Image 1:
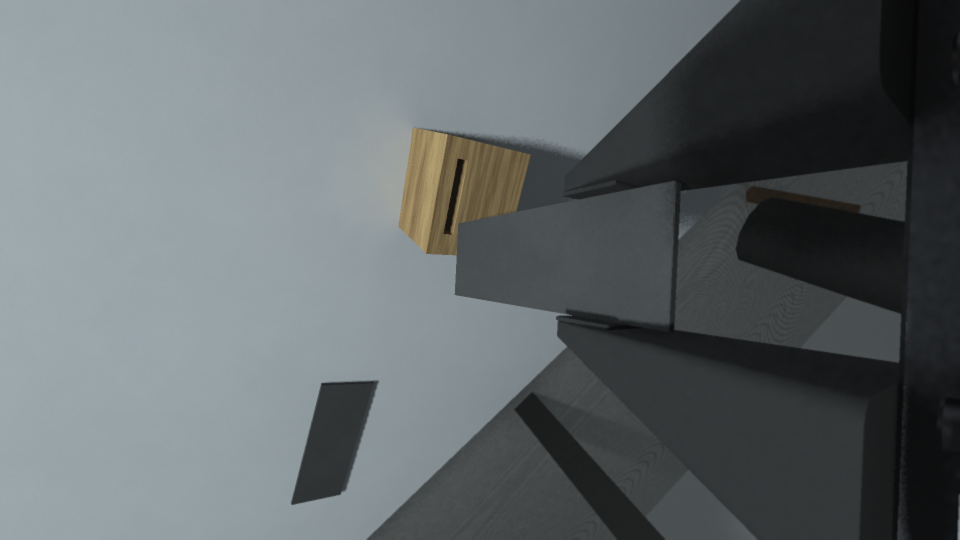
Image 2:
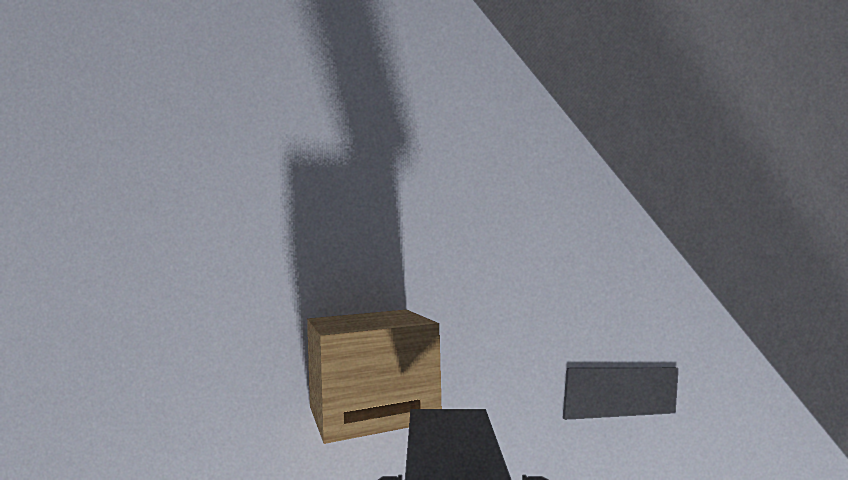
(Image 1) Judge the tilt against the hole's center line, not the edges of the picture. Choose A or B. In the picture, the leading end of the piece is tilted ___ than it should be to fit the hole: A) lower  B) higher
A
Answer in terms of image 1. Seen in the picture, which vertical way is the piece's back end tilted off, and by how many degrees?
Up, 20.7°
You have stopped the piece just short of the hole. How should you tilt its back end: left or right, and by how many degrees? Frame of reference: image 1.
Left, 5.4°
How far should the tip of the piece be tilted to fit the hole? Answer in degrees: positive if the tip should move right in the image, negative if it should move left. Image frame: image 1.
+5.4°
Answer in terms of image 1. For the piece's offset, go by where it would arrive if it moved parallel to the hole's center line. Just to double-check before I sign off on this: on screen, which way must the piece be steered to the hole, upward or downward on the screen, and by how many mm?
Upward, 22.4 mm
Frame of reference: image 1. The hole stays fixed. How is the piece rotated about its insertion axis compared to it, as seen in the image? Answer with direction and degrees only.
clockwise 1.7 degrees
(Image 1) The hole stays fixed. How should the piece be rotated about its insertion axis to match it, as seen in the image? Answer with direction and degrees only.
counterclockwise 1.7 degrees
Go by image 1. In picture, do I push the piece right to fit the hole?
Yes
